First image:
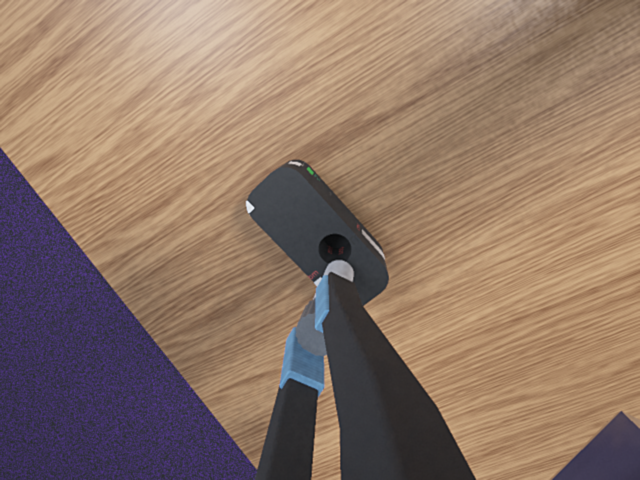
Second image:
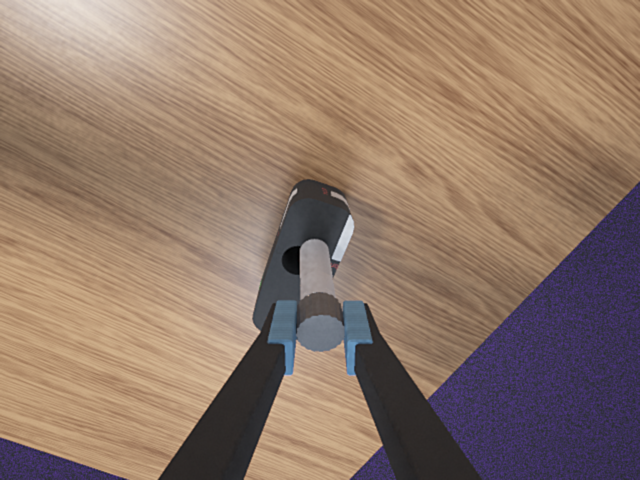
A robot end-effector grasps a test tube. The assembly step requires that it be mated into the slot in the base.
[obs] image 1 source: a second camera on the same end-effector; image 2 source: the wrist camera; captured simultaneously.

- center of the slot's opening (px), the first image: (334, 249)
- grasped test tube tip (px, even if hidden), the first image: (339, 272)
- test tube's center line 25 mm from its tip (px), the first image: (333, 291)
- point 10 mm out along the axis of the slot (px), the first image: (334, 255)
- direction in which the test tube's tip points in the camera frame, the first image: [0.17, -0.29, 0.94]
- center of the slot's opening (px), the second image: (298, 260)
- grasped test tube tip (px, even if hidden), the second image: (314, 250)
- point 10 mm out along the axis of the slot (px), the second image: (297, 268)
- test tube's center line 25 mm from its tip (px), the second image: (316, 276)
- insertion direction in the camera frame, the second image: [-0.03, -0.40, 0.92]
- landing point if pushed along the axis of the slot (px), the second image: (314, 247)
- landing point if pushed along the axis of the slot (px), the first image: (340, 269)

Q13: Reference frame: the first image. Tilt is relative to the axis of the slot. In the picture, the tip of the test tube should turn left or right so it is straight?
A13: left

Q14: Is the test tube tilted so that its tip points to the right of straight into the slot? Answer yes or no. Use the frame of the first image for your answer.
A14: yes

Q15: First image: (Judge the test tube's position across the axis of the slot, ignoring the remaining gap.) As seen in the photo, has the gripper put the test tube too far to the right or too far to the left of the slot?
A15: It has put it too far to the right.

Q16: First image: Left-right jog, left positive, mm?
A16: 4.2 mm

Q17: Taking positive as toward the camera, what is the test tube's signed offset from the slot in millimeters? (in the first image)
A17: -12.1 mm

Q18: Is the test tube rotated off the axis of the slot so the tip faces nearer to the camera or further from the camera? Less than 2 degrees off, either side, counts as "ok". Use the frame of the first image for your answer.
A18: ok

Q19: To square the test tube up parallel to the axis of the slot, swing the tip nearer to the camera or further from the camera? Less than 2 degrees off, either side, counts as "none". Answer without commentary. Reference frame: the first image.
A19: none
